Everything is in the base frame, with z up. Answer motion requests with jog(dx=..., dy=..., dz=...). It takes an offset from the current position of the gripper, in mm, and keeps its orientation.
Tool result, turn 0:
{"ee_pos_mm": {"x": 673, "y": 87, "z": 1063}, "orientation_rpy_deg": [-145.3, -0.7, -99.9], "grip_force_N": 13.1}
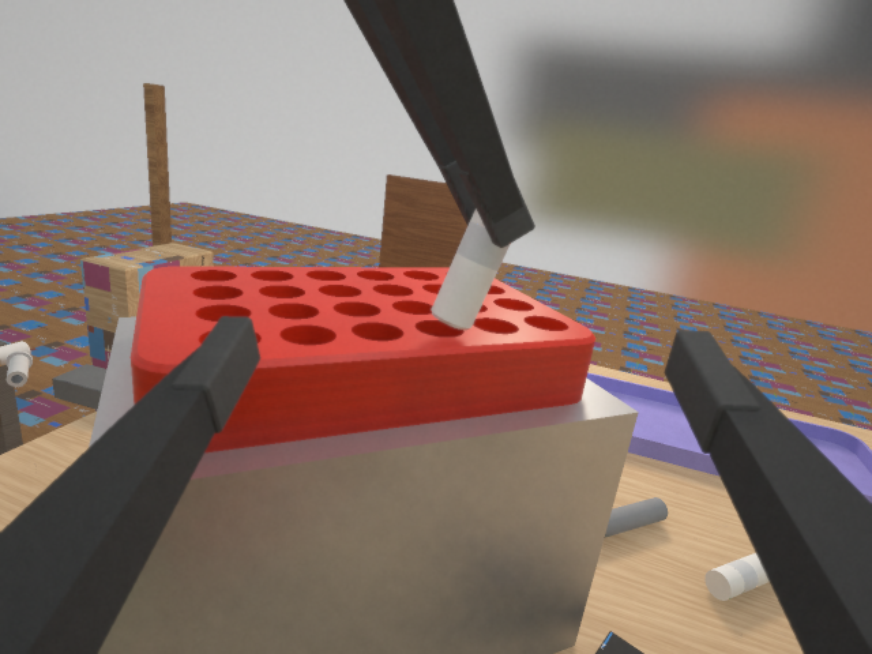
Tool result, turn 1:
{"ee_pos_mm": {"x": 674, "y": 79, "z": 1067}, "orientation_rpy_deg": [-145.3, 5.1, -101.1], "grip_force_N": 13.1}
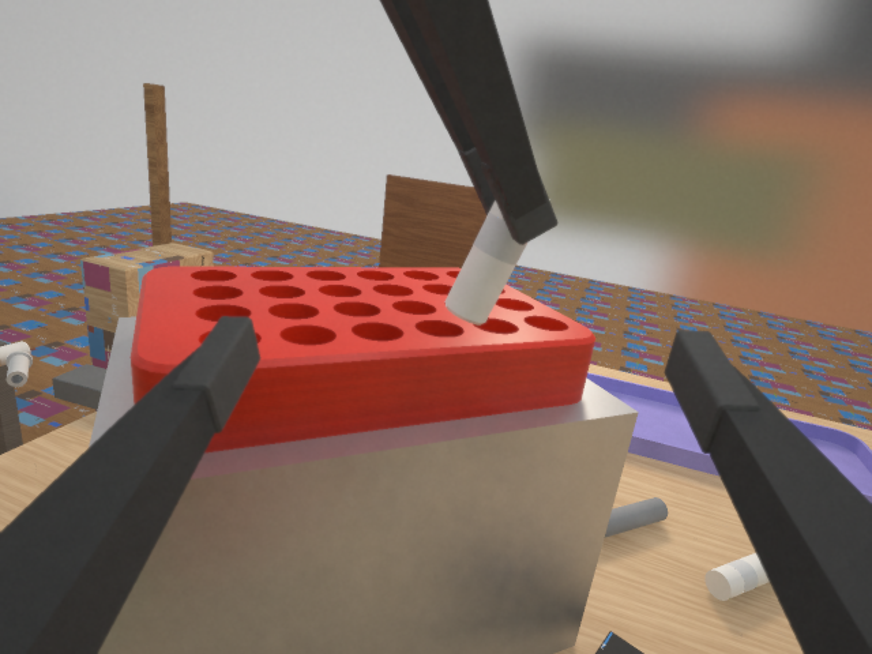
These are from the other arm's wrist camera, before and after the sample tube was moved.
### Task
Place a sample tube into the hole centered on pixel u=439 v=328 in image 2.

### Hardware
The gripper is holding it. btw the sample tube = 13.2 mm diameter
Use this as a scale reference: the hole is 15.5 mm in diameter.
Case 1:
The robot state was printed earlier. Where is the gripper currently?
{"x": 674, "y": 79, "z": 1067}
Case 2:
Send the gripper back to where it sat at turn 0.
jog(dx=-1, dy=8, dz=-4)
